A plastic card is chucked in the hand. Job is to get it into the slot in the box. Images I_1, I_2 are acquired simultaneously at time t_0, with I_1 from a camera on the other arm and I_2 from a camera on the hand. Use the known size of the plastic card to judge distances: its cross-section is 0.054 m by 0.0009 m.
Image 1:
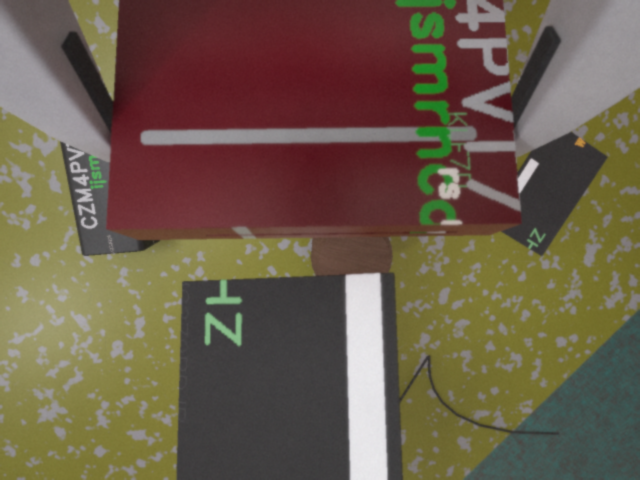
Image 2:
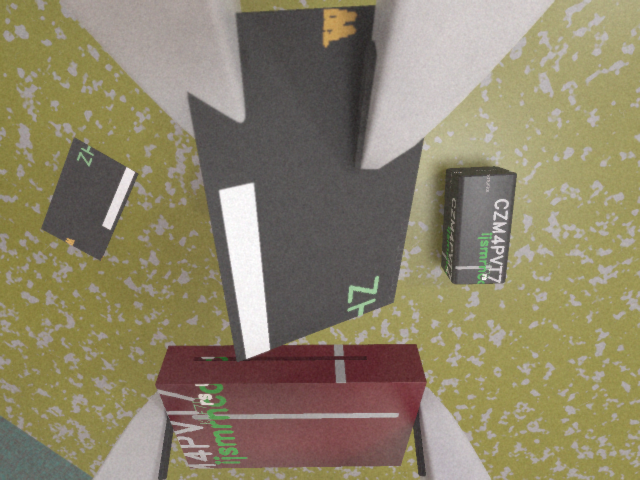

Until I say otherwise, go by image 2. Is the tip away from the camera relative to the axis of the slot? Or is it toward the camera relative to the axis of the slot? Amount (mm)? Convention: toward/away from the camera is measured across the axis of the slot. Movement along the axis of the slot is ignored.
away, 3.5 mm
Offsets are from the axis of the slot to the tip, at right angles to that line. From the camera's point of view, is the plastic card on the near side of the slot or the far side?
The far side.
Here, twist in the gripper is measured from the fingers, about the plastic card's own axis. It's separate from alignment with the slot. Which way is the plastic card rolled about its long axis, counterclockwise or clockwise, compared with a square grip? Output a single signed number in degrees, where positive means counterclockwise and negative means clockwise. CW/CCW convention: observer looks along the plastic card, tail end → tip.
+25
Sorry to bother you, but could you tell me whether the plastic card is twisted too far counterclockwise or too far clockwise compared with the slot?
Counterclockwise
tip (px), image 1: [275, 277]
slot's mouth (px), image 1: [332, 233]
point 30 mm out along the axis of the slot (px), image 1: [334, 376]
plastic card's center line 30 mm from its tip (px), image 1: [275, 417]
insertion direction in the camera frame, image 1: [-0.01, -0.99, 0.13]
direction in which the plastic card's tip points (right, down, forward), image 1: [-0.01, -0.99, 0.13]
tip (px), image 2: [321, 329]
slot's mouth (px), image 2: [280, 358]
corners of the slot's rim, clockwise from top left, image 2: [196, 357], [363, 355], [364, 359], [195, 361]
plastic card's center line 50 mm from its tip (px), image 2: [324, 187]
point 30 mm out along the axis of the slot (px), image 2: [275, 289]
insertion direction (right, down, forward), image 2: [-0.01, 0.79, 0.61]
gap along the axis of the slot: 9.1 mm
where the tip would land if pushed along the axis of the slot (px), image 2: [320, 348]
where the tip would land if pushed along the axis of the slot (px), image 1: [275, 237]
